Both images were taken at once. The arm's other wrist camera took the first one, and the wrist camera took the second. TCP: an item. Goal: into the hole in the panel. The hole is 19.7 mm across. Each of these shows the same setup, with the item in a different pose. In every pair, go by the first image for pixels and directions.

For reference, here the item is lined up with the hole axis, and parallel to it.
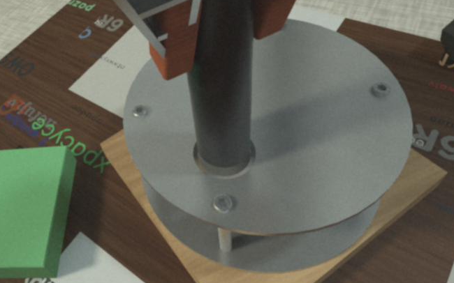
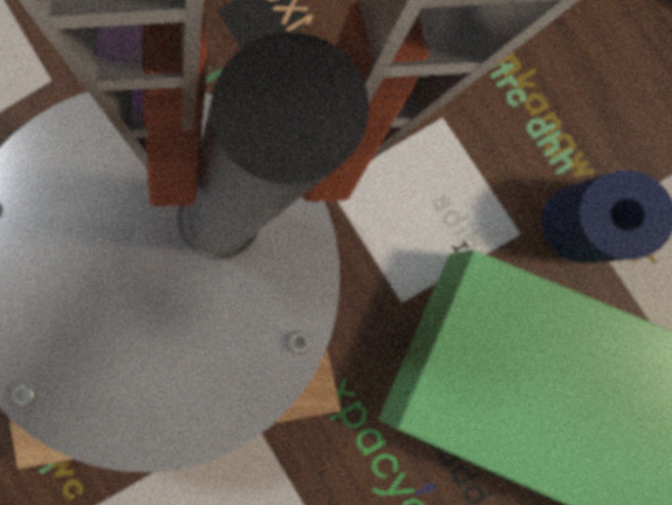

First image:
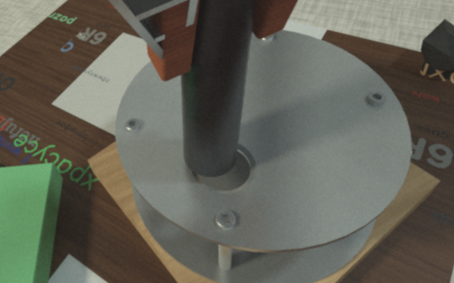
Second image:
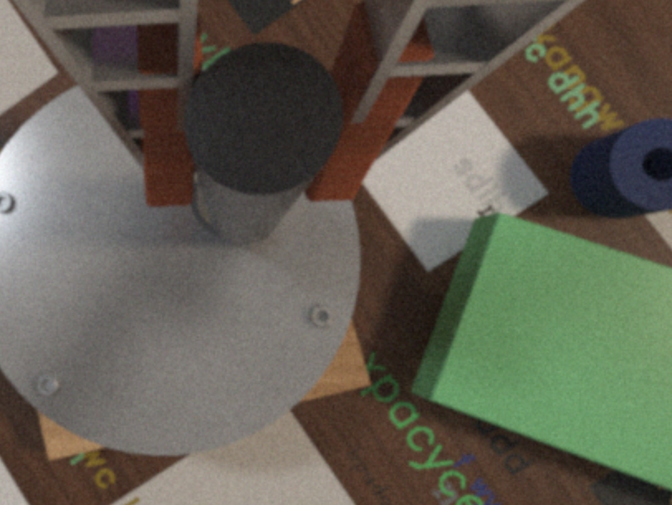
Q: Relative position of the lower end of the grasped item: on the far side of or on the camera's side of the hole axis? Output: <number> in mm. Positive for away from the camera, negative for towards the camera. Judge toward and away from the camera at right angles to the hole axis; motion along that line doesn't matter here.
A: 2.4
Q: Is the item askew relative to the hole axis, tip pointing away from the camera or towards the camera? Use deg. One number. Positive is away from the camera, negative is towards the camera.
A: -3
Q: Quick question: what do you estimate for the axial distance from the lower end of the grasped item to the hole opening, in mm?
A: 3.1

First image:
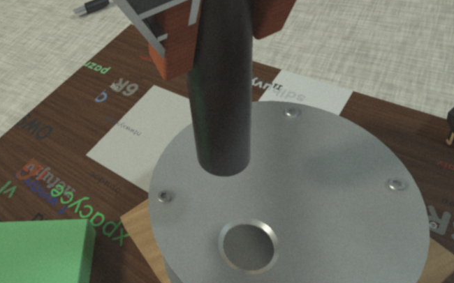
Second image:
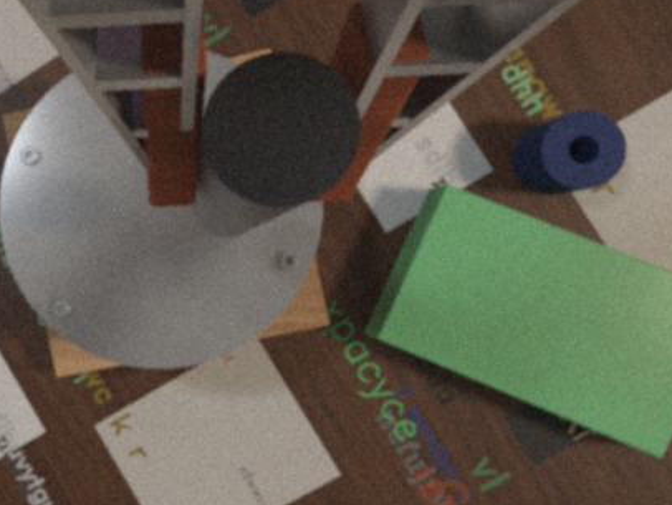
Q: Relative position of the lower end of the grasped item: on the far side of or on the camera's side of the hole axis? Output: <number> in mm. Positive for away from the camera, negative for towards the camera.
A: 16.3
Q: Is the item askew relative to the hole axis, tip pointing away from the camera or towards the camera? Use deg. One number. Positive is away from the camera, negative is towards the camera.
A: 0
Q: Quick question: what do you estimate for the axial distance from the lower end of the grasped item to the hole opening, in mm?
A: 37.4
